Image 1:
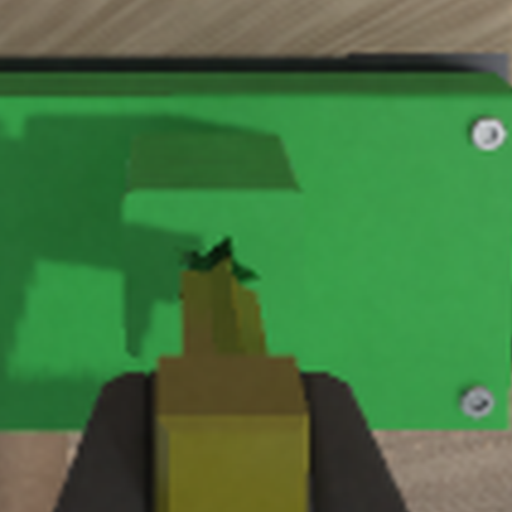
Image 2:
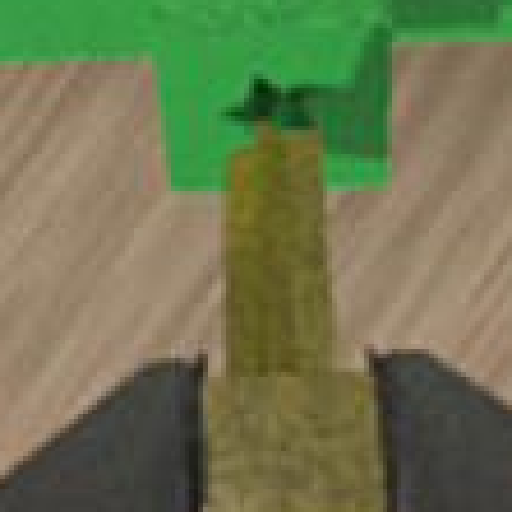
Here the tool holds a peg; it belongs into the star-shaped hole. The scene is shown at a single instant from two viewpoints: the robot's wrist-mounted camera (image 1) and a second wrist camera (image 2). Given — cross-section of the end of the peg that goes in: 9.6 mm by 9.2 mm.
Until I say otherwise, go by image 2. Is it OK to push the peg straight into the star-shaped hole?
Yes. It's lined up and straight, so guide it straight in.
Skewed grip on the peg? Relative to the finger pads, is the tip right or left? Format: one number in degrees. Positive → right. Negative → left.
0
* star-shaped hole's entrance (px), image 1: (214, 275)
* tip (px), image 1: (215, 292)
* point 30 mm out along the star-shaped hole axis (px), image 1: (224, 394)
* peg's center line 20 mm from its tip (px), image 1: (222, 371)
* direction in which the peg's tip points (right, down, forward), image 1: [0.00, -0.15, 0.99]
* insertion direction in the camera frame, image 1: [0.00, -0.15, 0.99]
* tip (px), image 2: (276, 151)
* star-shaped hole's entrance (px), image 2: (274, 114)
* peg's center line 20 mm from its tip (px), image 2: (284, 325)
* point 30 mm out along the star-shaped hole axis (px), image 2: (286, 377)
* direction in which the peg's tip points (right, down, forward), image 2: [-0.02, -0.69, 0.73]
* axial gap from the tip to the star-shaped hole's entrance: 5.0 mm
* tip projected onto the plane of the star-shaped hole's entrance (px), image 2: (274, 113)
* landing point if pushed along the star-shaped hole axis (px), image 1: (214, 276)
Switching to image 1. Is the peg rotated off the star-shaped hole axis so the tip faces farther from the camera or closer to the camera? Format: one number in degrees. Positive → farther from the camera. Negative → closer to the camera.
0
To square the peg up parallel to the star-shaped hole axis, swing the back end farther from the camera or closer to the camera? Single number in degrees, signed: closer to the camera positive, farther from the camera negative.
0
